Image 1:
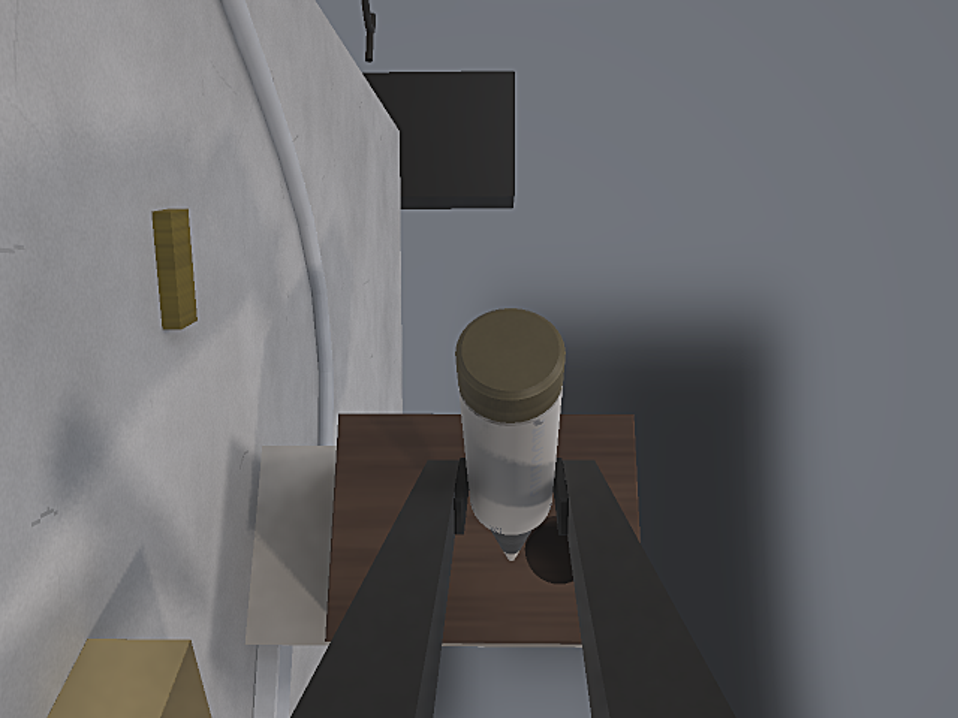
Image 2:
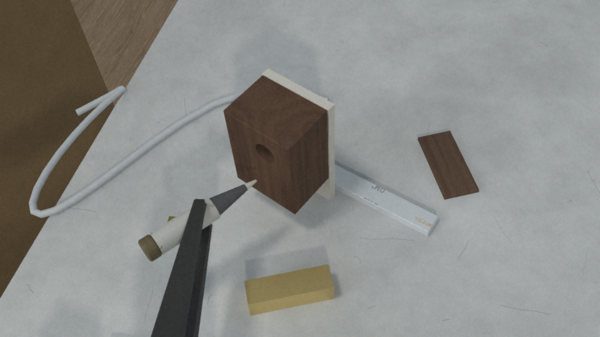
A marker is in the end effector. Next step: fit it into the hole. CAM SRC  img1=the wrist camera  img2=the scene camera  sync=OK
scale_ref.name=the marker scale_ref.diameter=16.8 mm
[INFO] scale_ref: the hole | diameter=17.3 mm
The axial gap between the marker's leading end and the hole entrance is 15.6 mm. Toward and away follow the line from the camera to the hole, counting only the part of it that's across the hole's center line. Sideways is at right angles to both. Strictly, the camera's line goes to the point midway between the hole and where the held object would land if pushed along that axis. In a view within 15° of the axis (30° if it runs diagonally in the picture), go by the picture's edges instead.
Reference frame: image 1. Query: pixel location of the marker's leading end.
(511, 557)

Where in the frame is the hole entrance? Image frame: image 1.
(558, 549)

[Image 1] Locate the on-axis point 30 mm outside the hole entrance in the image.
(566, 535)

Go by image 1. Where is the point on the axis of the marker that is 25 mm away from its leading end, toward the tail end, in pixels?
(511, 516)

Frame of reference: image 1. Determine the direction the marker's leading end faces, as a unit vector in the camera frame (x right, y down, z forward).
[0.03, 0.54, 0.84]

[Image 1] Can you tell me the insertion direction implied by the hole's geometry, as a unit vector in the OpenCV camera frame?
[0.03, 0.31, 0.95]

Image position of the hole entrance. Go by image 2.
(264, 153)

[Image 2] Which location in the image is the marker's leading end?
(256, 180)

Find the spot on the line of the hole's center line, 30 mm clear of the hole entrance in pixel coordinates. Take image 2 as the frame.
(236, 181)

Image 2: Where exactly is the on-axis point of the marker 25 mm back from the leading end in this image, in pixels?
(226, 199)

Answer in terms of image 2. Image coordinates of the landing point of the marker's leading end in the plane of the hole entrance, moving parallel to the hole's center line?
(270, 166)

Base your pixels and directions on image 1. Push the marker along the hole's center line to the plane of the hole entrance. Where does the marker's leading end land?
(510, 563)

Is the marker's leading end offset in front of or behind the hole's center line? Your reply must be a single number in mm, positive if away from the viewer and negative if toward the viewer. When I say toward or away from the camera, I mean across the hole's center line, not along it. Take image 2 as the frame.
9

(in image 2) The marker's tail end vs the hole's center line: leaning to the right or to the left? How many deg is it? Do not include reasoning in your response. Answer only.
12 degrees left

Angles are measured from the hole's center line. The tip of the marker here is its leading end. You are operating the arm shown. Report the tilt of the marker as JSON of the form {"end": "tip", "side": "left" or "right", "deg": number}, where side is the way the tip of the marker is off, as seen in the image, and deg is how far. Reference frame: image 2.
{"end": "tip", "side": "right", "deg": 12}

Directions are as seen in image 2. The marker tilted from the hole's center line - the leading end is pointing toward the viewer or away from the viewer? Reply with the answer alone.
toward

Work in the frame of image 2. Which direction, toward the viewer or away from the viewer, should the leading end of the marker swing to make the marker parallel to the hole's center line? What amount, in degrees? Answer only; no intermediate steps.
8 degrees away
